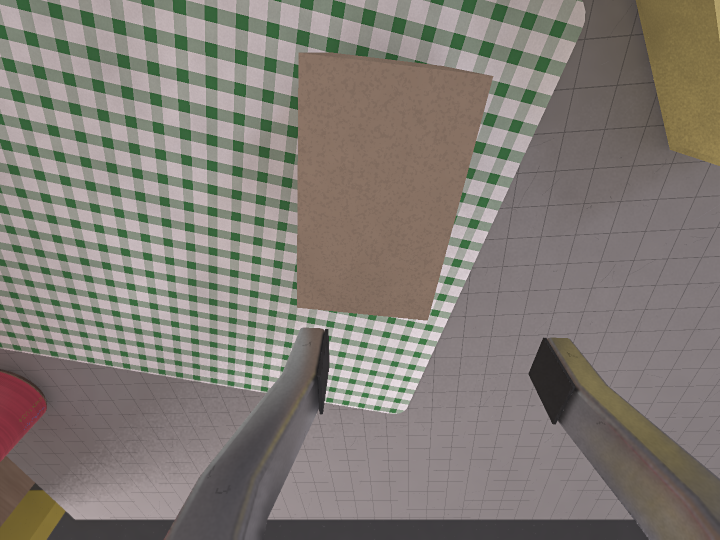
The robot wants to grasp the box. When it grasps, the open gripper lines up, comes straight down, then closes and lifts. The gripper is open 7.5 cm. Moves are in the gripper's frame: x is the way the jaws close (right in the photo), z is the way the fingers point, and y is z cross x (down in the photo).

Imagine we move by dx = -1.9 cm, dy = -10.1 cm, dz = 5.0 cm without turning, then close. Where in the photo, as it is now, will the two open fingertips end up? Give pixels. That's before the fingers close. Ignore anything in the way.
(280, 17) and (505, 24)

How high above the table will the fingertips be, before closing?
5.1 cm

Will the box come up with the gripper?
No.
